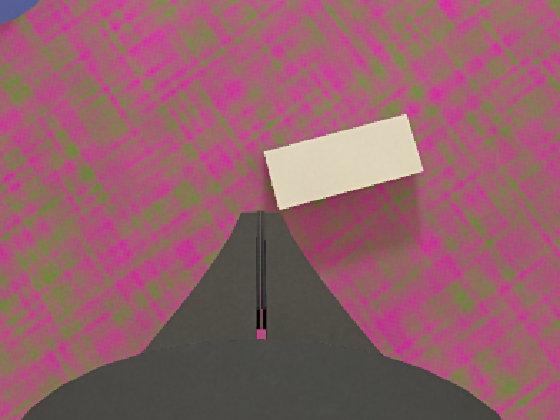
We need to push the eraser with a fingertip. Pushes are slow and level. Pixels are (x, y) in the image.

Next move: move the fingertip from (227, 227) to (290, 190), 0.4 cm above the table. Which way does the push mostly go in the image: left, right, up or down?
right

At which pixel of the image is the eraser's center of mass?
(341, 162)

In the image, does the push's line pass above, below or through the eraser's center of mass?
Through it

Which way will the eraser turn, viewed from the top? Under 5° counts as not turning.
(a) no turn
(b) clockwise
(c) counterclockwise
a
